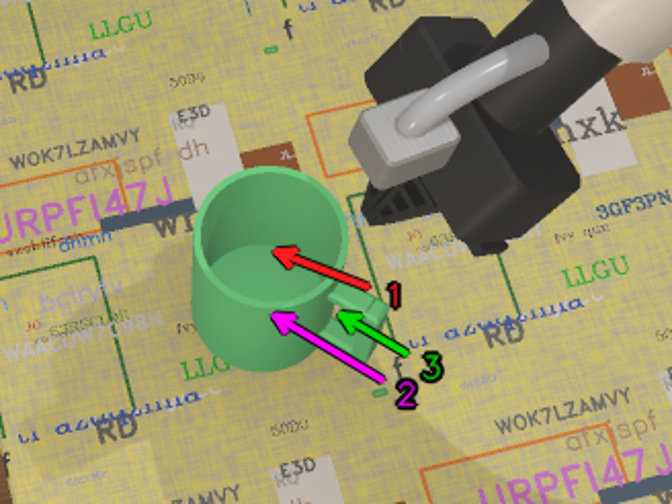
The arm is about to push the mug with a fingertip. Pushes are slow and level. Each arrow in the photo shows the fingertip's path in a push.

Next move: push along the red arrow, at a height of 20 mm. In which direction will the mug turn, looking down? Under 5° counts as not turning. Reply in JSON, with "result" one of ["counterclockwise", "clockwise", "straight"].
{"result": "counterclockwise"}
